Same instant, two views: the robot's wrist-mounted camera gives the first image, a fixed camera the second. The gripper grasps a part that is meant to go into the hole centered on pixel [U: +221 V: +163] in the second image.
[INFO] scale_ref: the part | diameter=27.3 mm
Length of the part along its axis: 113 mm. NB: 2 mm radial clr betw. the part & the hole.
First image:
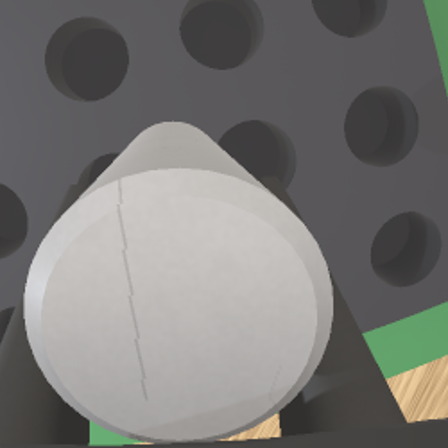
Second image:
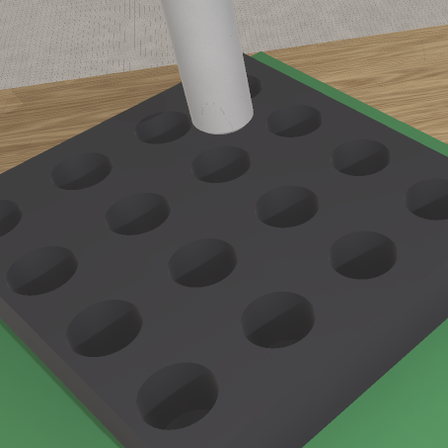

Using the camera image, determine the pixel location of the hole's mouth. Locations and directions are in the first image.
(255, 162)
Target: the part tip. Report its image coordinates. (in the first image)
(172, 169)
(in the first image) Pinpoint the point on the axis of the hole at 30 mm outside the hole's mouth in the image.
(269, 172)
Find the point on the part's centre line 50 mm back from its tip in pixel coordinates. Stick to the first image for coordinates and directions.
(173, 199)
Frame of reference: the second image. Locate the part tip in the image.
(223, 119)
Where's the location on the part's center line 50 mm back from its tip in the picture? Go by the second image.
(199, 11)
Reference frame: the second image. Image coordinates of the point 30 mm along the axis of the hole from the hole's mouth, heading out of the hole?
(209, 113)
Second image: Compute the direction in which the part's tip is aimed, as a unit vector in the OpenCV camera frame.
[0.03, 0.68, 0.73]
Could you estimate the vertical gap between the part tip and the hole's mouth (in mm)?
44.5 mm
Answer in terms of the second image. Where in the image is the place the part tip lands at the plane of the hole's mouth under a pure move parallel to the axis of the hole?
(241, 196)
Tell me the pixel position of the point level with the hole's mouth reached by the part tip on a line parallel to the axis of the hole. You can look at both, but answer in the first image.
(172, 154)
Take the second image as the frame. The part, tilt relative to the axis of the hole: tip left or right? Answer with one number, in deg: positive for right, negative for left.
0.0
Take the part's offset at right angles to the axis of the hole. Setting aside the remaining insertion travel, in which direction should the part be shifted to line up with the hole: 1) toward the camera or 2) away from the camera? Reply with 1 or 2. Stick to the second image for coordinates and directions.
2
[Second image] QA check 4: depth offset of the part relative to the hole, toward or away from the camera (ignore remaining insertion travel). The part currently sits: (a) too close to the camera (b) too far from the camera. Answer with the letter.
a
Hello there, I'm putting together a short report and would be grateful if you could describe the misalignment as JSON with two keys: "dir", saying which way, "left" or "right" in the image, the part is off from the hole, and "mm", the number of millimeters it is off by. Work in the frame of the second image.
{"dir": "right", "mm": 5.9}
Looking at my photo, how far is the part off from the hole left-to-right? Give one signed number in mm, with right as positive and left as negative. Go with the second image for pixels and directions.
+5.9 mm
